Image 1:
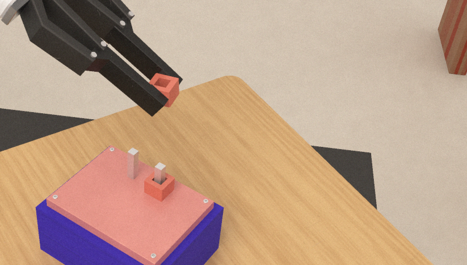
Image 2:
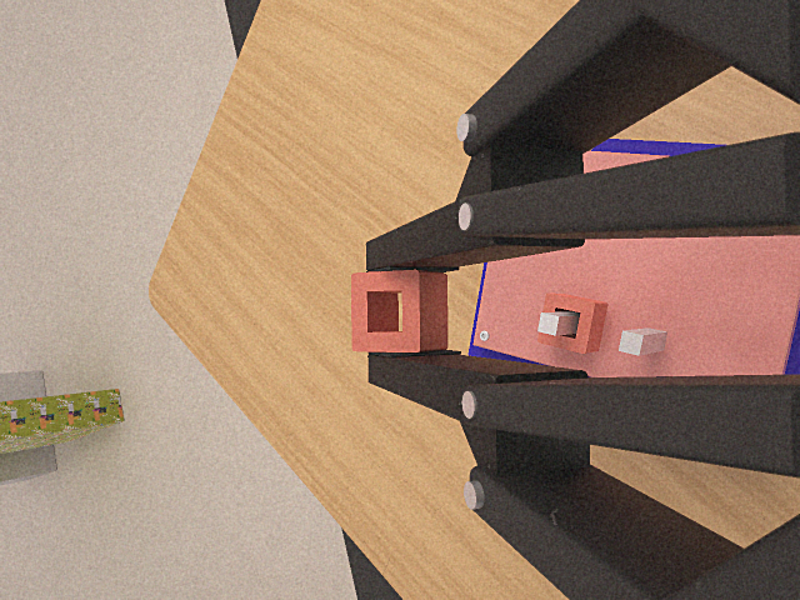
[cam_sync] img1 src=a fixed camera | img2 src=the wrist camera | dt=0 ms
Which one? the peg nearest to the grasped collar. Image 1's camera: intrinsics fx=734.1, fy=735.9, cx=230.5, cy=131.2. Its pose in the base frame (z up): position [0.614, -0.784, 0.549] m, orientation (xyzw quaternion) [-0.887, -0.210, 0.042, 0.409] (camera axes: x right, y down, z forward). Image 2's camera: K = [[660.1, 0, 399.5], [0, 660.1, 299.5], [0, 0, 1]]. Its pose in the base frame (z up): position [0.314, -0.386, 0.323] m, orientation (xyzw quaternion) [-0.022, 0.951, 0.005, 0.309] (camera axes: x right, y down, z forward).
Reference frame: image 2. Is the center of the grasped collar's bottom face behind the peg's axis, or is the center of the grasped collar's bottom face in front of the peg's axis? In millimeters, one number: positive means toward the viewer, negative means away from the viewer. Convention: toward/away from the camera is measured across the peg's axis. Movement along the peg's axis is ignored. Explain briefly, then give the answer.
Image 2: leading end at (414, 311), peg at (548, 324)
Image 1: leading end at (163, 97), peg at (160, 166)
Let g be the gap along the axis, d the offset away from image 2's camera, and s the offset downward in image 2
s ≈ -5.3 mm
In image 2 it looks 33.9 mm out along the axis: 0.4 g + 0.92 d + 0.03 s = 33.9
In image 1 it looks 53.9 mm out along the axis: 0.71 g - 0.25 d + 0.66 s = 53.9
Solving: g = 81.4 mm, d = 1.6 mm
Answer: -1.6
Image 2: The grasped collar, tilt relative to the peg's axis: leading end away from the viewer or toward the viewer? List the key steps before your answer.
Leading end at (414, 311)
10 mm back along its center line: (395, 311)
If it were straight, that would be at (392, 312)
The difference has a component of 2.7 px toward the viewer
At about 3.21 px/mm, that's 2.7 / 3.21 = 0.8 mm
Its rear end leans asin(0.8 / 10) = 5° that way, so its leading end points away from the viewer
Answer: Away
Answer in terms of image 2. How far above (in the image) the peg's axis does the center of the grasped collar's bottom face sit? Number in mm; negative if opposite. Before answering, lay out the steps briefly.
Leading end at (414, 311), peg at (548, 324)
Gap along the axis ≈ 81.3 mm
Pushed straight on, it lands at (542, 309)
Its miss has a component of 14.8 px toward the top of the picture
Scale that way ≈ 2.77 px/mm
Offset = 14.8 / 2.77 = 5.3 mm
Answer: 5.3
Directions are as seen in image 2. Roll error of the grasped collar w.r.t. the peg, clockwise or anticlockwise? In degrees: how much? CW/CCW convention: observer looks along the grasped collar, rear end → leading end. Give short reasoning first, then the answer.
Across its leading end, its midline runs from (414, 274) to (415, 349)
Matched to the peg, that would run from (421, 274) to (408, 348)
So it's rolled about 13° anticlockwise
Answer: Anticlockwise, 13°
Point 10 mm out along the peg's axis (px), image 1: (160, 157)
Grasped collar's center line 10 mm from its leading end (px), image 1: (162, 87)
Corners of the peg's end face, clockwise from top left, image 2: (541, 312), (559, 316), (555, 335), (537, 331)
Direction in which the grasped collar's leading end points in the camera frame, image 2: [0.52, 0.02, 0.85]
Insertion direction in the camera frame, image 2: [0.59, 0.00, 0.81]
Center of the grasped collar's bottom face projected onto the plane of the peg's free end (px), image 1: (159, 170)
